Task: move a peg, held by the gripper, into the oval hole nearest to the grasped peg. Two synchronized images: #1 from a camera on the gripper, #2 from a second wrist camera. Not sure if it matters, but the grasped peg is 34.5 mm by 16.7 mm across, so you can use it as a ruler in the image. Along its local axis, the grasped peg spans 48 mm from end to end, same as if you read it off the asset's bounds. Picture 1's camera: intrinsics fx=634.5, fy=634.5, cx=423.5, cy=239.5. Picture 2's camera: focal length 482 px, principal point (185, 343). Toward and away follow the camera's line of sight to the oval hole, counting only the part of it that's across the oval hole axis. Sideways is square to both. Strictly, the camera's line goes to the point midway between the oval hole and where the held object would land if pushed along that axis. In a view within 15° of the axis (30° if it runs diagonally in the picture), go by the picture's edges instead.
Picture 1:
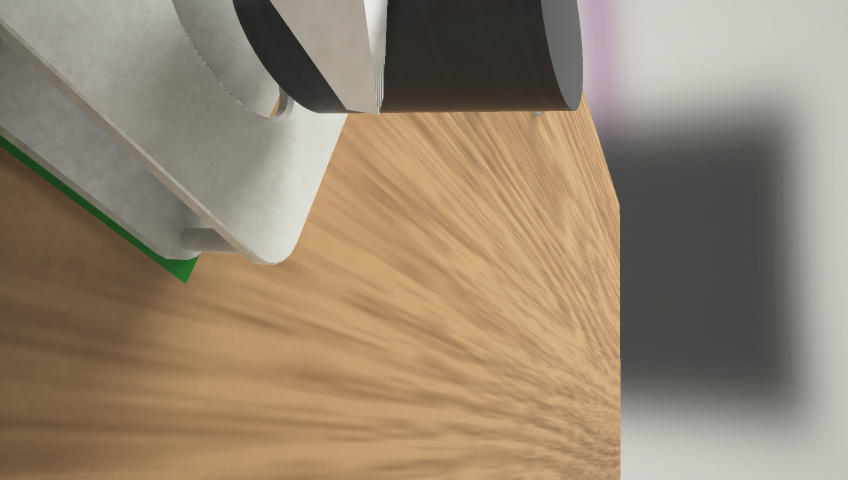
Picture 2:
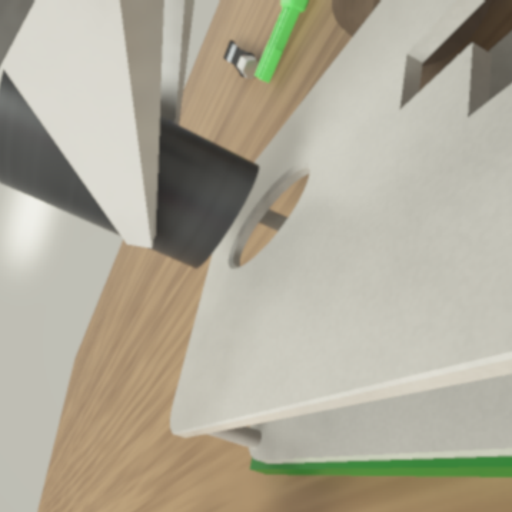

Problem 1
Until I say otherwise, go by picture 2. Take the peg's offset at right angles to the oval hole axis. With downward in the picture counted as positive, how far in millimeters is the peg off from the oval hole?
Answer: +3.8 mm
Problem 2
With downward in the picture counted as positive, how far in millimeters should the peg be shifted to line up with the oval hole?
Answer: -3.8 mm
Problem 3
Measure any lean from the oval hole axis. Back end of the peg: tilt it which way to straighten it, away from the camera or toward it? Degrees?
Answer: Toward the camera, 2°
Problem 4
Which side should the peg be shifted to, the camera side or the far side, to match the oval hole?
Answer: The camera side, 1.4 mm.
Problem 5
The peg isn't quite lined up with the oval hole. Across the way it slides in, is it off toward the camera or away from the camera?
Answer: away
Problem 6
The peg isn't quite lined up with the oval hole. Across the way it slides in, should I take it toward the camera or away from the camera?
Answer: toward
